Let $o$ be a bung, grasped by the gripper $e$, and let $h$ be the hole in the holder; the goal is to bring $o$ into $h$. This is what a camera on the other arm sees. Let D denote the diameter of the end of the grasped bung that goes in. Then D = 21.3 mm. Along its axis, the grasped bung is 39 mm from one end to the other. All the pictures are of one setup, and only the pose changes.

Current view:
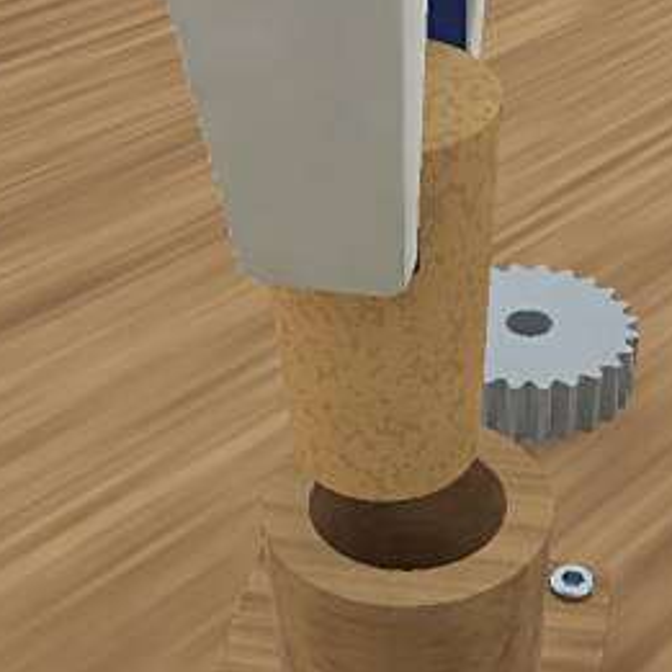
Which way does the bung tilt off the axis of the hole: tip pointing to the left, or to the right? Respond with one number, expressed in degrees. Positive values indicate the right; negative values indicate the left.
+0.3

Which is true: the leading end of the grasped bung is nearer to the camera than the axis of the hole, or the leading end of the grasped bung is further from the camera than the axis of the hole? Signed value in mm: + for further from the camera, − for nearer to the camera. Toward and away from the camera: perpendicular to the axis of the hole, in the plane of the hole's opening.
+1.5
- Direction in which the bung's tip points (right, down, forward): [-0.03, 0.68, 0.73]

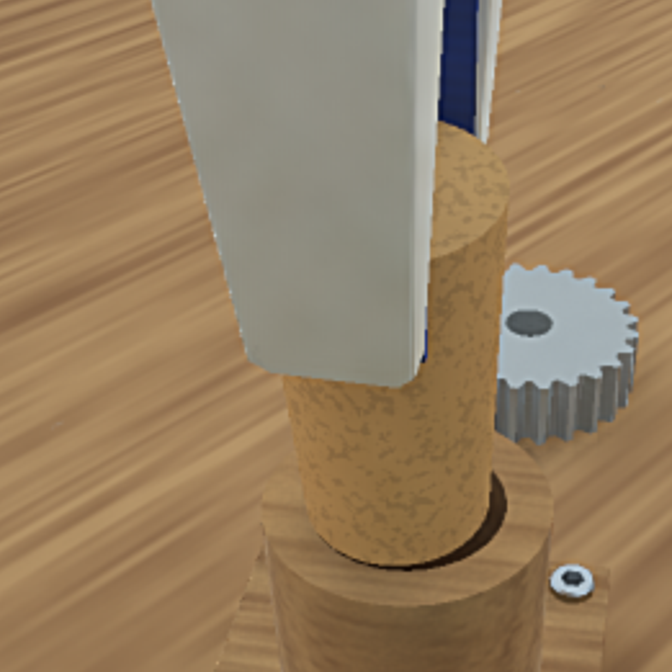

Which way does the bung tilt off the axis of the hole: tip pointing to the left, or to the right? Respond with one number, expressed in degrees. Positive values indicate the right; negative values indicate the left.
+1.2

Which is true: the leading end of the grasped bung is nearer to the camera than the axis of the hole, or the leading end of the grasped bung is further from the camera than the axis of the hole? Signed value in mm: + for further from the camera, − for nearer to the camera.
-1.7
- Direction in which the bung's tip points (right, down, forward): [-0.02, 0.63, 0.77]

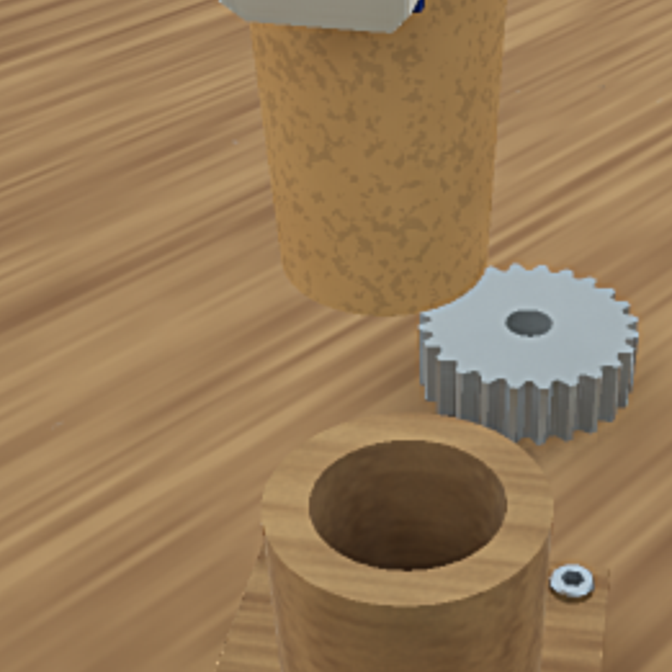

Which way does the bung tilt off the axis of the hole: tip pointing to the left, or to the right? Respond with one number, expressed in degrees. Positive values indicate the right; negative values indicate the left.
-0.3

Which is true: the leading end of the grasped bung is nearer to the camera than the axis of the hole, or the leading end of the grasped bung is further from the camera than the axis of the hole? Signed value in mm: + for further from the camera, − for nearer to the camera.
+3.0
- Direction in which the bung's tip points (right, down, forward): [-0.04, 0.68, 0.73]

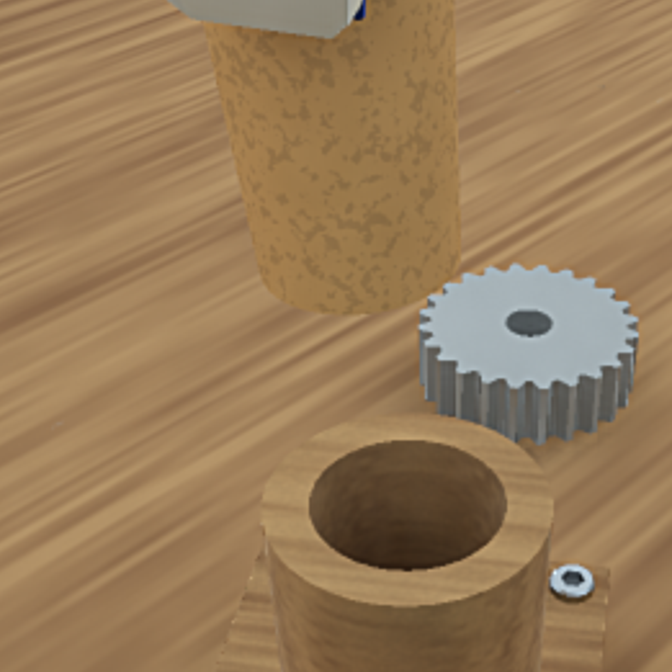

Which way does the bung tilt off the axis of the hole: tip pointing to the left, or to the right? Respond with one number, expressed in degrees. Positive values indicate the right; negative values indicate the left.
+3.9

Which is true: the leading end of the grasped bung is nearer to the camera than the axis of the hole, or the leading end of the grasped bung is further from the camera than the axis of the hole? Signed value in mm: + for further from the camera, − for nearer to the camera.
+5.0
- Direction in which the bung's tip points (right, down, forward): [0.04, 0.72, 0.70]

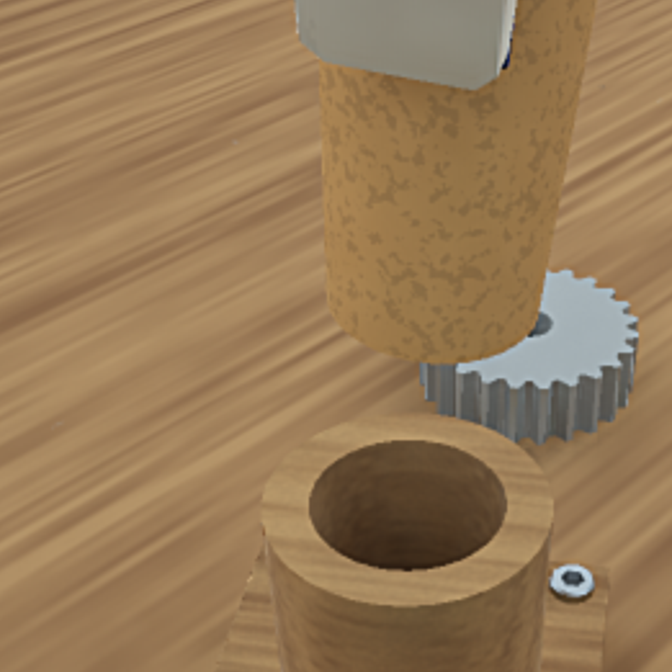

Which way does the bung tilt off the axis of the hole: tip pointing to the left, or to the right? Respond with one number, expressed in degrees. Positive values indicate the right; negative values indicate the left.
-3.8

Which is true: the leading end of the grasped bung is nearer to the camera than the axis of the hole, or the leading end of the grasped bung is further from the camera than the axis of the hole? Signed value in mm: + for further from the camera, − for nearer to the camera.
-4.1
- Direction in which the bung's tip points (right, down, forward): [-0.10, 0.68, 0.73]

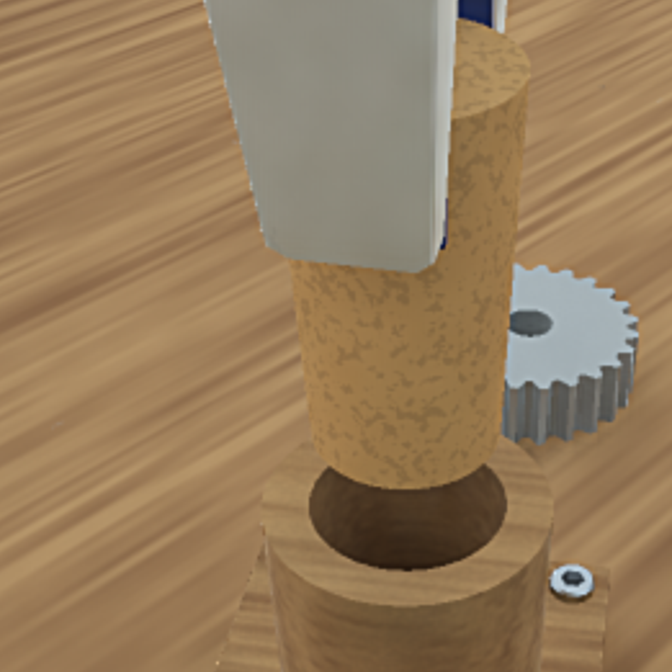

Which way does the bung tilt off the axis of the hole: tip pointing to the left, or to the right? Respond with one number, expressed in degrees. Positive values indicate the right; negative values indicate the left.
0.0

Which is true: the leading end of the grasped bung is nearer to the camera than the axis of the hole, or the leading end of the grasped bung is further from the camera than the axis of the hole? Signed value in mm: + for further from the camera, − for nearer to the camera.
0.0
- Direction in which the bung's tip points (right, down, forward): [-0.03, 0.71, 0.70]

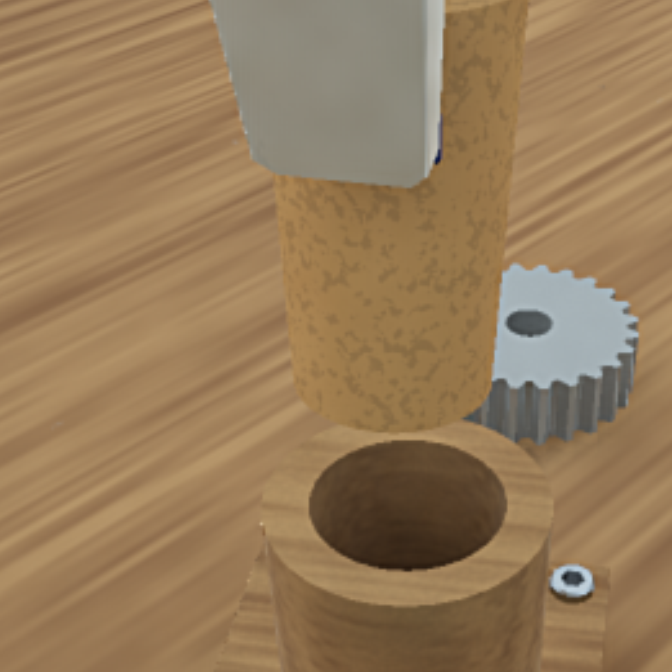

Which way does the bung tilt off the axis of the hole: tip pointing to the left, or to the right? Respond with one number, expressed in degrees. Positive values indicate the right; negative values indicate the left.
-1.5

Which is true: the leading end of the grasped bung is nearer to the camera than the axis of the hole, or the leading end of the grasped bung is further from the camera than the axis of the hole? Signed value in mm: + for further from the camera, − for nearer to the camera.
-1.4
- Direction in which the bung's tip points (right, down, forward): [-0.05, 0.75, 0.66]
